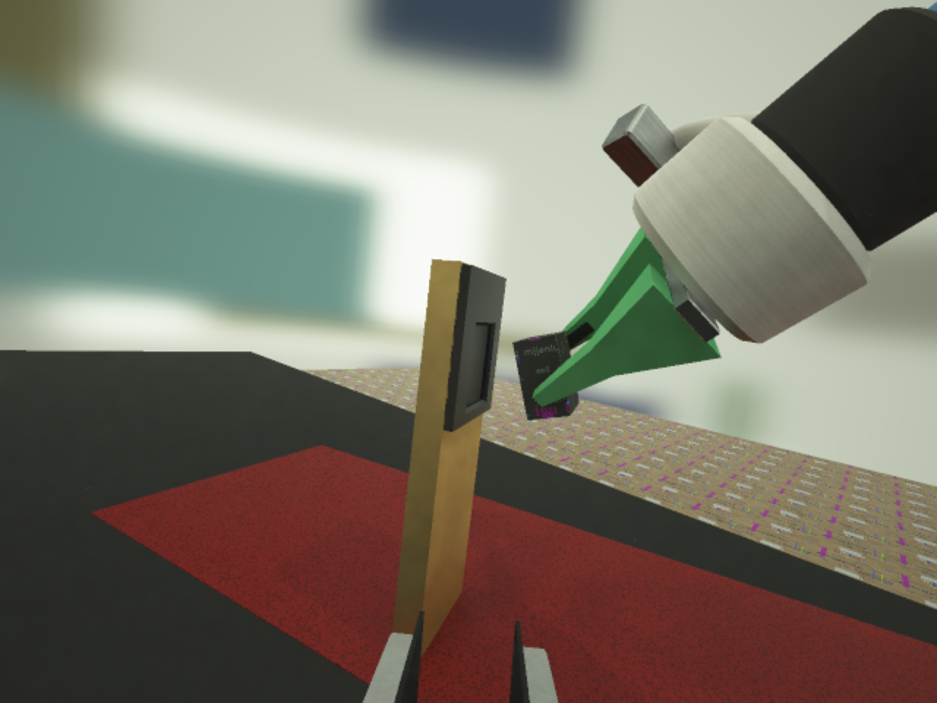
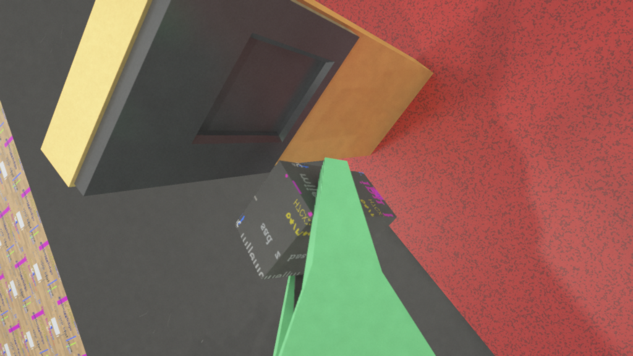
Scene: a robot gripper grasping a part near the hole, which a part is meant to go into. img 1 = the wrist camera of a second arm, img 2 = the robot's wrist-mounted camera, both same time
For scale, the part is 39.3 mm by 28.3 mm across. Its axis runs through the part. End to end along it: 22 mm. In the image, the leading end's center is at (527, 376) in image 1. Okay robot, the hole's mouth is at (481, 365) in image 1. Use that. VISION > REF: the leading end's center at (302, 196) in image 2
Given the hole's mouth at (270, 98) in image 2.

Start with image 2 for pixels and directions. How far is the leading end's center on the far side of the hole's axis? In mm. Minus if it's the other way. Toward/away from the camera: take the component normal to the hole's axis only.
+7
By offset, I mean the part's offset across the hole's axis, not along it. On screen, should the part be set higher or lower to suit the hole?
higher
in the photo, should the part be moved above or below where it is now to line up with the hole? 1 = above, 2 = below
1
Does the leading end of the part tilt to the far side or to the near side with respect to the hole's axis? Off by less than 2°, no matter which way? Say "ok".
Far side
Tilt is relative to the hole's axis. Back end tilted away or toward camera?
toward
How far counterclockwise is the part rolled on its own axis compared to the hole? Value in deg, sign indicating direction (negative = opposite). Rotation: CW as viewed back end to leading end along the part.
+3
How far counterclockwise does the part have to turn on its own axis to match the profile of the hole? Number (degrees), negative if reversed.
-3
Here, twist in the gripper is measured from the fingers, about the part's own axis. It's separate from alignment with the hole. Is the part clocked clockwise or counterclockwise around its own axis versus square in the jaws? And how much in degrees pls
23° clockwise
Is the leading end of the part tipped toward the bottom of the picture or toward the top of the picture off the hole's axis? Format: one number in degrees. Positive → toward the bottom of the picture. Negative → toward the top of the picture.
-10
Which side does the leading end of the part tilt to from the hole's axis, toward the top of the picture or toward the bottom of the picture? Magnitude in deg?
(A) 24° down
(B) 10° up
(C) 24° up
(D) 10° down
B
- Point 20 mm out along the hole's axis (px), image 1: (515, 370)
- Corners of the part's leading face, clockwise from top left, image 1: (512, 342), (527, 337), (540, 407), (527, 420)
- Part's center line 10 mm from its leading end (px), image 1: (545, 374)
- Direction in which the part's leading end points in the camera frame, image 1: [-0.90, 0.16, 0.40]
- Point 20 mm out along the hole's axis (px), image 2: (309, 134)
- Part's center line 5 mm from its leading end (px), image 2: (309, 207)
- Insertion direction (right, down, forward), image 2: [-0.68, -0.66, 0.32]
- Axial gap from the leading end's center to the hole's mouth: 31 mm
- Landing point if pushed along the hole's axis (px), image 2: (245, 139)
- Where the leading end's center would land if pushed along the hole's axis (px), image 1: (471, 368)
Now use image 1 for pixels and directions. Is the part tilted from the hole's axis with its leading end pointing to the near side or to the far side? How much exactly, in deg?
6° to the far side
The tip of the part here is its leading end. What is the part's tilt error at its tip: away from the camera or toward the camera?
The tip is off by 6° away from the camera.
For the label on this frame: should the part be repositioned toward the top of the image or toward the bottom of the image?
Top
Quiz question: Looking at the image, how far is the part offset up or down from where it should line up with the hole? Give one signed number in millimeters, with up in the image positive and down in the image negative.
-2 mm
